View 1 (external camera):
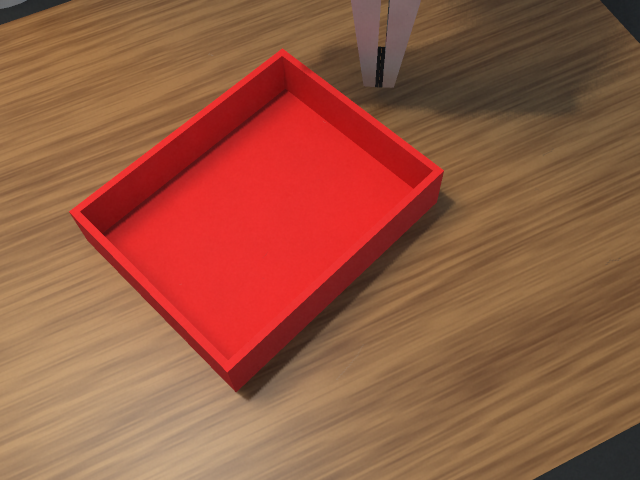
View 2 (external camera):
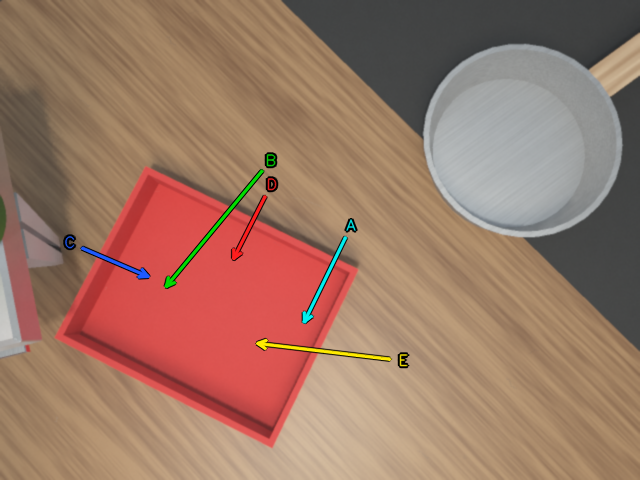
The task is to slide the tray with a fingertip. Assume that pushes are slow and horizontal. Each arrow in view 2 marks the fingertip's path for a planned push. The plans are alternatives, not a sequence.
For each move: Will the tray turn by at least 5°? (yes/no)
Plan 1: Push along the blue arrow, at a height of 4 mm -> no
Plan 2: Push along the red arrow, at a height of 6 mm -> no
